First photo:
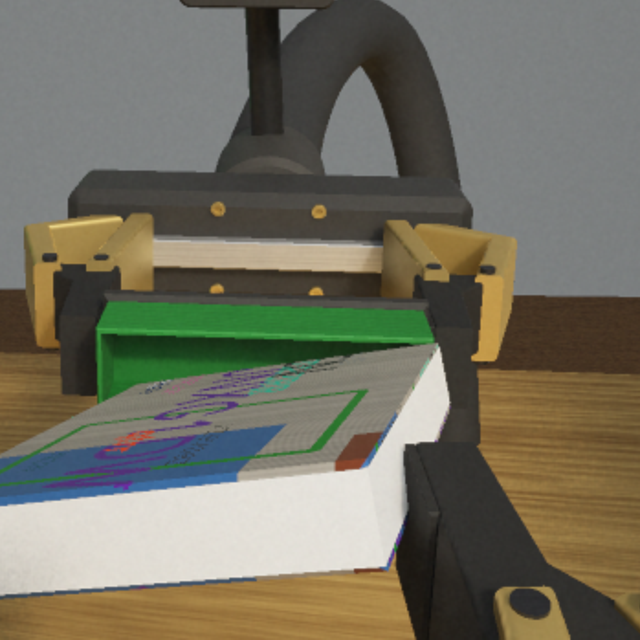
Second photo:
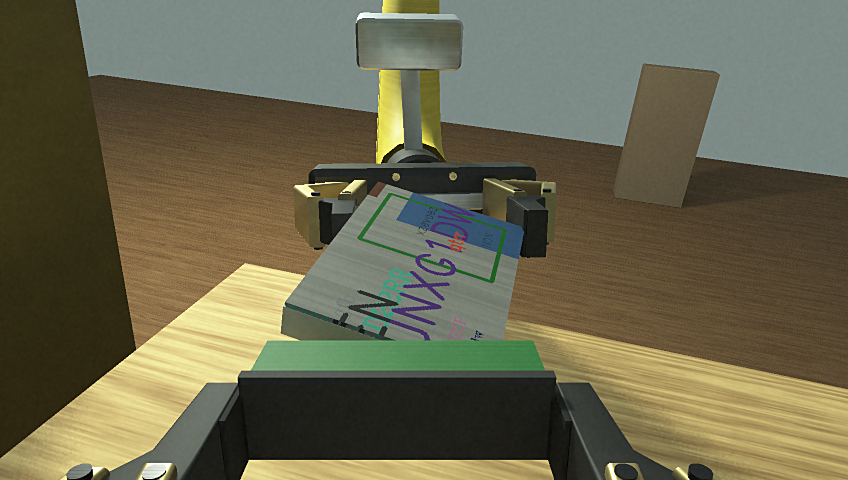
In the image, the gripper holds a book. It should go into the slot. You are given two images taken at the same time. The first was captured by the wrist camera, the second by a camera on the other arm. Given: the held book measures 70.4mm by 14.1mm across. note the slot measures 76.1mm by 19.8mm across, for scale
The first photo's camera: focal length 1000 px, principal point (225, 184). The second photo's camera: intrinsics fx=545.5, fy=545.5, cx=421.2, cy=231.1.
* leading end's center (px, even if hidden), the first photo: (287, 394)
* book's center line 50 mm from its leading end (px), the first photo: (221, 451)
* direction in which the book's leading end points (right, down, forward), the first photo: [0.30, 0.00, 0.95]
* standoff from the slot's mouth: 9.4 mm
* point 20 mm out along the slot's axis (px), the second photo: (402, 341)
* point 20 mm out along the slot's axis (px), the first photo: (261, 417)
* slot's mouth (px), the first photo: (262, 378)
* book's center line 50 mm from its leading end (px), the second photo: (422, 269)
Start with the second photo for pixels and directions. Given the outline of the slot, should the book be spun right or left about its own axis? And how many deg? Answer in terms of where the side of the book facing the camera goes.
left, 14°
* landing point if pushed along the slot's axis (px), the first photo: (287, 376)
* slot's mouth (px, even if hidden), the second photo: (400, 373)
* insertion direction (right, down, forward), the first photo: [0.05, -0.24, 0.97]
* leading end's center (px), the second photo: (383, 355)
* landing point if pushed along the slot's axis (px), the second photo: (381, 371)
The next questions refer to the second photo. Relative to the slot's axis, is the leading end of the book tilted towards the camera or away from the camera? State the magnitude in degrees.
away, 15°
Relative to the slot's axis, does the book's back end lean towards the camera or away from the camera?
towards
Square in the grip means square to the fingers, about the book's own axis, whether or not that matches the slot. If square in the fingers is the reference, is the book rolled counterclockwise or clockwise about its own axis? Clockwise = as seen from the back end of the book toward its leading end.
counterclockwise
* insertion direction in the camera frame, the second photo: [0.00, 0.29, -0.96]
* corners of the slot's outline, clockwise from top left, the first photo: (100, 333), (428, 343), (423, 422), (102, 411)
